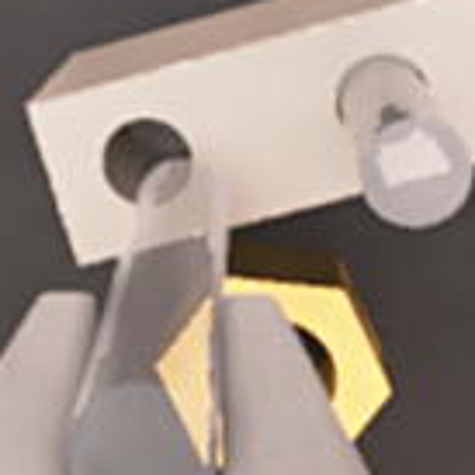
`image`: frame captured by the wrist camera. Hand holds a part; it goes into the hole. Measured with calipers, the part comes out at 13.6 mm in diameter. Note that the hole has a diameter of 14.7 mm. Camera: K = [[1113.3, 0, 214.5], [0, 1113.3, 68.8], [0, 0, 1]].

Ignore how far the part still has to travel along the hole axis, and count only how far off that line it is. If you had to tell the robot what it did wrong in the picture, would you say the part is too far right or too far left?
I'd say it's too far right.
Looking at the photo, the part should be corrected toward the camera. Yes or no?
Yes
